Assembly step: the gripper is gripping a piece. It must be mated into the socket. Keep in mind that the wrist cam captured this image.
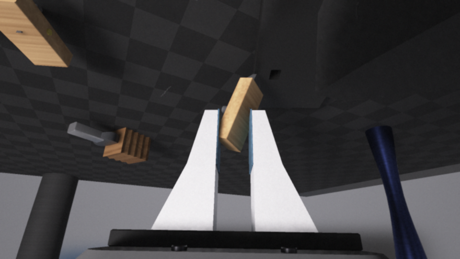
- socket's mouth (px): [274, 74]
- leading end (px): [256, 76]
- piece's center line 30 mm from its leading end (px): [235, 126]
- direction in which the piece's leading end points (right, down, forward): [0.37, -0.87, 0.33]
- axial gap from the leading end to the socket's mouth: 1 mm
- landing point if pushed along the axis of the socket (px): [256, 74]
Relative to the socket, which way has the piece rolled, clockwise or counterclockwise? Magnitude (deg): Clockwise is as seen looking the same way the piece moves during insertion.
counterclockwise, 29°
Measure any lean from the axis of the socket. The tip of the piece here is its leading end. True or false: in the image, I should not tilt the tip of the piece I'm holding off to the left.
False
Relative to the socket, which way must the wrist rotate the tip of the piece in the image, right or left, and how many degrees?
Left, 21 degrees
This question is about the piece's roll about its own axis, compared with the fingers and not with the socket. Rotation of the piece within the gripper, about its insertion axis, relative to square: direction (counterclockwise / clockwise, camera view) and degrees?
counterclockwise, 30°
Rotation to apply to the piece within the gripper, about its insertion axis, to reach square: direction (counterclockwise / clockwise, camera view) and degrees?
clockwise, 30°
